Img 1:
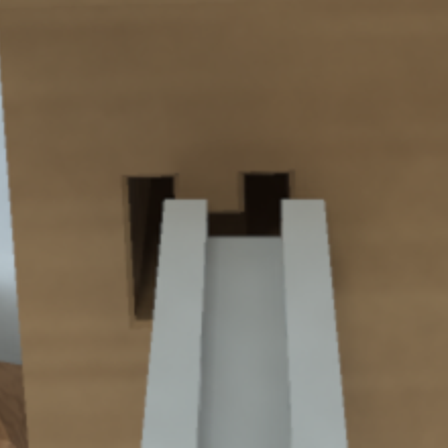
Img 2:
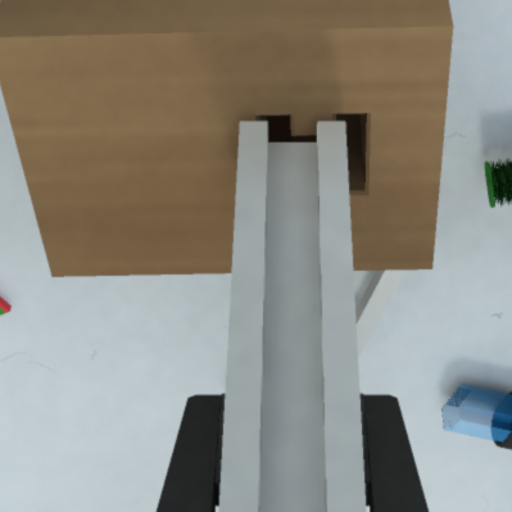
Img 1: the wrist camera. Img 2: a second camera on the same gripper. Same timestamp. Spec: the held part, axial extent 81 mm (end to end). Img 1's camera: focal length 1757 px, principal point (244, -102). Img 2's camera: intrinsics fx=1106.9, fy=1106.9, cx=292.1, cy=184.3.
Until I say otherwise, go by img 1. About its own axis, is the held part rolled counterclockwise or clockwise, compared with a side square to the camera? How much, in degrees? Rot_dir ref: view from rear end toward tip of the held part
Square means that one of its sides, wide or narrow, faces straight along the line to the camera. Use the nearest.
0 deg
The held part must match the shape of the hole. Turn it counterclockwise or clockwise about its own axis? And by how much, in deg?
counterclockwise, 2 deg
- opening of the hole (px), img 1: (211, 250)
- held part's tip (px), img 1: (244, 270)
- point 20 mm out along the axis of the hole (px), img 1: (207, 357)
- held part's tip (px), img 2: (292, 160)
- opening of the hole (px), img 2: (314, 156)
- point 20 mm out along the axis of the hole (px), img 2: (316, 249)
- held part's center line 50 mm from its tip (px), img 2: (292, 433)
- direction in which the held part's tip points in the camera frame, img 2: [0.00, -0.69, 0.72]
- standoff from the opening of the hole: 2 mm
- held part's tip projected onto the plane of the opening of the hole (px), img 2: (292, 151)
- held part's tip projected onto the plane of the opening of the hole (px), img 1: (244, 260)
